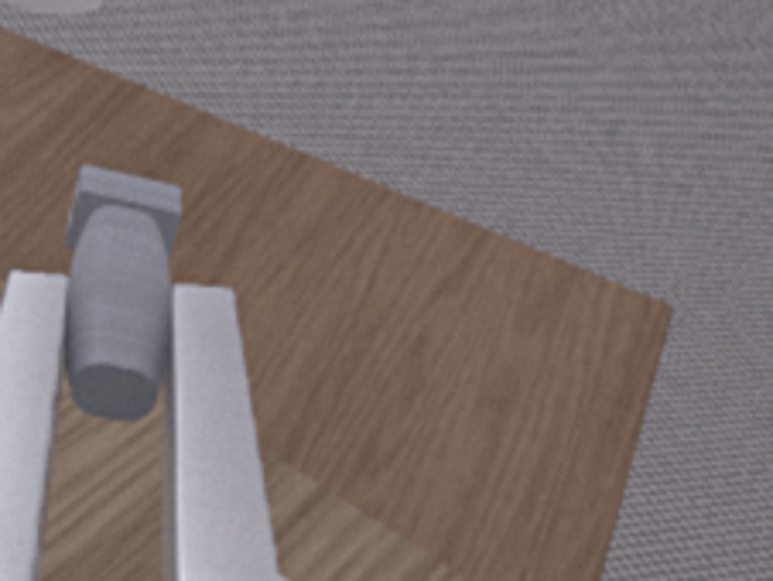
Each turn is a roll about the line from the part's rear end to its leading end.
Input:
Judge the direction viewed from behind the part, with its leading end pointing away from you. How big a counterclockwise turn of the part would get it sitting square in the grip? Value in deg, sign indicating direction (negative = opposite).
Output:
9.4

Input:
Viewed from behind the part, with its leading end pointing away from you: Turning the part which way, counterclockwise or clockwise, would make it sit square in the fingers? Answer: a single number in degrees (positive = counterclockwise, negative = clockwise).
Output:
9.4
